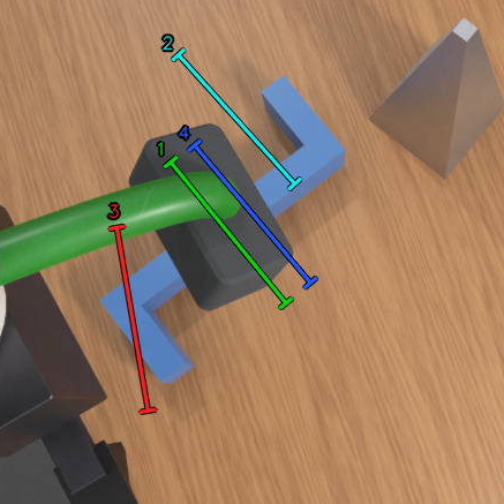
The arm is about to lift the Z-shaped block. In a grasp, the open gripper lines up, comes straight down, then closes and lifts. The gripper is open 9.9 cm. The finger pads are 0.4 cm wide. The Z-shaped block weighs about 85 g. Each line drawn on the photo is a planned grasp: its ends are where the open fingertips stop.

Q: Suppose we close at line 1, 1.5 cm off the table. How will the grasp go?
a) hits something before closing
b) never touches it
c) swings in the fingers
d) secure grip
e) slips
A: d
